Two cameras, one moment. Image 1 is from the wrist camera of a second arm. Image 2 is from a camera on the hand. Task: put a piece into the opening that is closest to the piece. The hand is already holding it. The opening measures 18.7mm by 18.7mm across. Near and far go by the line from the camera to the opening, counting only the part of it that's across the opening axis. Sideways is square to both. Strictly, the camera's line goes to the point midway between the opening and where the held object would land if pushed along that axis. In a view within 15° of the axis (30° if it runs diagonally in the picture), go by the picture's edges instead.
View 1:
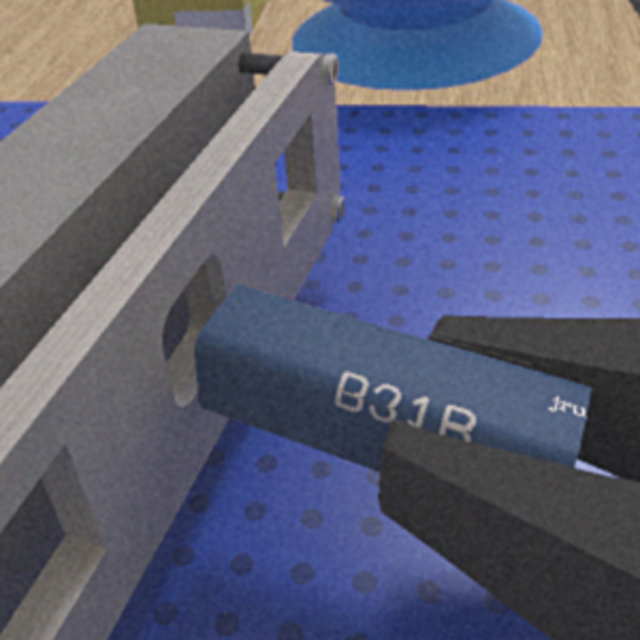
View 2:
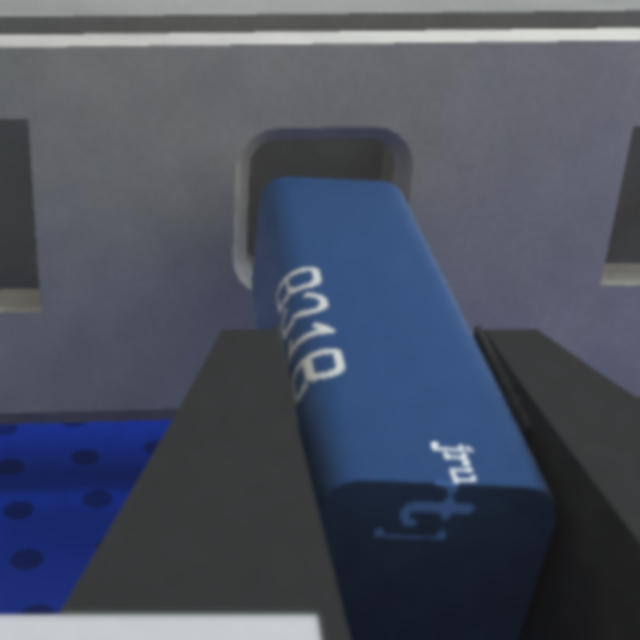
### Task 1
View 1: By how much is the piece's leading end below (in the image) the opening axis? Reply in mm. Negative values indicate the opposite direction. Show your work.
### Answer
Tip at (221,345), opening at (199,330)
Gap along the axis ≈ 4.0 mm
Pushed straight in, it lands at (201,341)
Its miss has a component of 10.4 px down in the image
Scale that way ≈ 5.62 px/mm
Offset = 10.4 / 5.62 = 1.9 mm
=> +1.9
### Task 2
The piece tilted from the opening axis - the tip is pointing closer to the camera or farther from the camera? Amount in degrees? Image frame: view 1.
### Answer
1 degree closer
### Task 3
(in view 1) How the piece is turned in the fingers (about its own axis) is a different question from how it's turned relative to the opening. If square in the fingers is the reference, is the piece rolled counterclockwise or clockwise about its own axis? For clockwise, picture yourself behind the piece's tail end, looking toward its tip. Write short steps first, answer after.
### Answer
Across its tip, its midline runs from (196,379) to (243,315)
Square in the fingers, that would run from (196,381) to (243,313)
So it's rolled about 3° clockwise
=> clockwise
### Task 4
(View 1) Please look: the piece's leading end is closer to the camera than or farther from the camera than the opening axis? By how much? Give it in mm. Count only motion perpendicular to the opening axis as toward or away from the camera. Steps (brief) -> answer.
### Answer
View 1: tip at (221,345), opening at (199,330)
View 2: tip at (325,245), opening at (321,214)
Let g be the gap along the axis, d the offset away from view 1's camera, and s the offset downward in view 1
s ≈ 1.8 mm
In view 1 it looks 4.5 mm out along the axis: 0.91 g + 0.41 d = 4.5
In view 2 it looks 3.8 mm out along the axis: 0.38 g + 0.91 d + 0.19 s = 3.8
Solving: g = 4.0 mm, d = 2.1 mm
=> 2.1 mm farther
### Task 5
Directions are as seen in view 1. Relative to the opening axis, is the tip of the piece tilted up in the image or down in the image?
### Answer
up
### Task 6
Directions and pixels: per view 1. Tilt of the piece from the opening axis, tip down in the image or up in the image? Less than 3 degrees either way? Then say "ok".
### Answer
up
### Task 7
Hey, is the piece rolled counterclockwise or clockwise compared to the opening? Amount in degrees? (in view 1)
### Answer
3 degrees clockwise
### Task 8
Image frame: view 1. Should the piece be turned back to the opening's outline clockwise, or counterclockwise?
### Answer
counterclockwise
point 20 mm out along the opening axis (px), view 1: (303,353)
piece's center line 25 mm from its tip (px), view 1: (352,388)
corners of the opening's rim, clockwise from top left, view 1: (214,257), (227,332), (183,403), (165,326)
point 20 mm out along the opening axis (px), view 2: (352,273)
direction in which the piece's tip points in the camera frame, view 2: [0.00, -0.53, 0.85]
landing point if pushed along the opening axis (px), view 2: (320,234)
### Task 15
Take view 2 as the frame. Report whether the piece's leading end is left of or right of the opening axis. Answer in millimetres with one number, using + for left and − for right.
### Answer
+1.3
